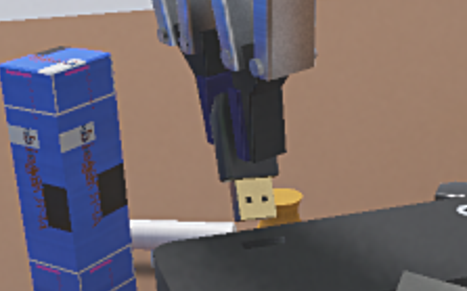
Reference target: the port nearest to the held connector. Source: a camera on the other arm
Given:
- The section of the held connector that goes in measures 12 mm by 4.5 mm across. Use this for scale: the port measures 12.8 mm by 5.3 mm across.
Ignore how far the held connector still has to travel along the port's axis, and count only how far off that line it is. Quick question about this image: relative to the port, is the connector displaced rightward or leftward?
It's displaced leftward.
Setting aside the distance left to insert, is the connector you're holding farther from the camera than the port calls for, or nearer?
Farther
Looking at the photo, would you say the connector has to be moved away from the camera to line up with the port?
No
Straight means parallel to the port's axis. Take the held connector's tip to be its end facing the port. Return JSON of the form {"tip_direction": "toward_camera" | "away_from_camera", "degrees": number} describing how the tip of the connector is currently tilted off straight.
{"tip_direction": "toward_camera", "degrees": 27.6}
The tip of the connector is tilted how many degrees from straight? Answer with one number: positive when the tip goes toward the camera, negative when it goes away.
+27.6°
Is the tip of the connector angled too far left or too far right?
Too far right
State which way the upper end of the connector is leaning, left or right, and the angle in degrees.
Left, 6.1 degrees
